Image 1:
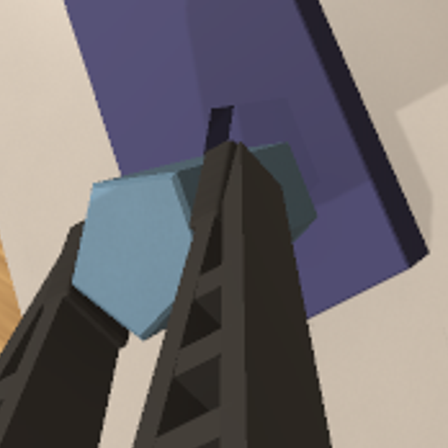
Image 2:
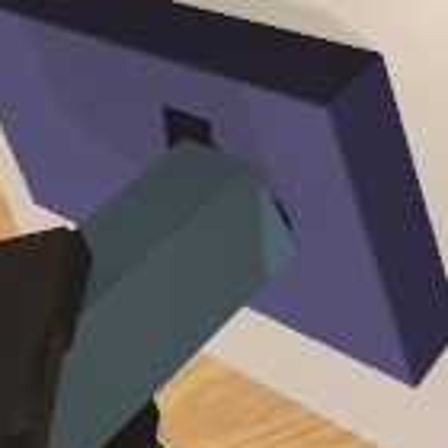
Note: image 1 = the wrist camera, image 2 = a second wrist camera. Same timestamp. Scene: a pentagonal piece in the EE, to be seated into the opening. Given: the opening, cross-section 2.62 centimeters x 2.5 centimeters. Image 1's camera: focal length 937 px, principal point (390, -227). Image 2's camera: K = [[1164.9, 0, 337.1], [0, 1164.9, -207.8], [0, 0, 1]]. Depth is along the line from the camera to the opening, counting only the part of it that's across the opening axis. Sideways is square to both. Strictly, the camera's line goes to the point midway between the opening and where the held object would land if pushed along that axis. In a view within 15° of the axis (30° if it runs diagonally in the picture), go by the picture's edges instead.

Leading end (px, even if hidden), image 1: (260, 201)
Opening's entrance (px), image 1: (254, 164)
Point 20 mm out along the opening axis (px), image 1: (199, 182)
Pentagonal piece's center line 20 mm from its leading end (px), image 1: (209, 221)
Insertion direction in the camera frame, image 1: [0.34, 0.23, 0.91]
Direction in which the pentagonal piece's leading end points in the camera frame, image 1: [0.29, 0.26, 0.92]
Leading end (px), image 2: (238, 202)
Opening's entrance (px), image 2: (221, 178)
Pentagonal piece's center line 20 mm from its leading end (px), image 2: (132, 298)
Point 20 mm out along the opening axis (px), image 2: (120, 273)
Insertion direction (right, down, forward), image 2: [0.61, -0.43, 0.66]
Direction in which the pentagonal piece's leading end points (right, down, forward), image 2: [0.62, -0.38, 0.68]
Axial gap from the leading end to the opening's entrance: 2.9 mm
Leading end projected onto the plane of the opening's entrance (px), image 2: (251, 189)
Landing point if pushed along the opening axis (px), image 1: (267, 198)
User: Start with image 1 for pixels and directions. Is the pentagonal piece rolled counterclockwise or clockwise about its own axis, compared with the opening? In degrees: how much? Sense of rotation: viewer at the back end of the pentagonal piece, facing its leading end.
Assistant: 0°
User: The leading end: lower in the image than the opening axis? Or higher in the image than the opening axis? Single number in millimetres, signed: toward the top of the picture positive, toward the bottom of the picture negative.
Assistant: -6.4
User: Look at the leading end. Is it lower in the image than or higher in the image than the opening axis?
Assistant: Lower
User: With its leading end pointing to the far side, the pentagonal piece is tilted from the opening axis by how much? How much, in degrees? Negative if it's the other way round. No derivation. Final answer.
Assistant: 3
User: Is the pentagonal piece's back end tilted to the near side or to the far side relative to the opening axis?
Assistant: Near side
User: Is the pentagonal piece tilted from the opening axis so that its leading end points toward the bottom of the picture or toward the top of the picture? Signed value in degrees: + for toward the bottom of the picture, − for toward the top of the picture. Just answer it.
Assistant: 0
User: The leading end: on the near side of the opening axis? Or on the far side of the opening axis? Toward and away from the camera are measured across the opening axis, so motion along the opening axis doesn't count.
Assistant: Near side
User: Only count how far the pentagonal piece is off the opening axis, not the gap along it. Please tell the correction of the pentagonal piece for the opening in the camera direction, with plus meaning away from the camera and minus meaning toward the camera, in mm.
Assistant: +1.0 mm
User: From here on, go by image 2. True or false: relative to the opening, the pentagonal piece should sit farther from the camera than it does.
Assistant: True
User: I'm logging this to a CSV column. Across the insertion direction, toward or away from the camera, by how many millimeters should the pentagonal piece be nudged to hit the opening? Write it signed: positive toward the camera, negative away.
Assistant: -5.0
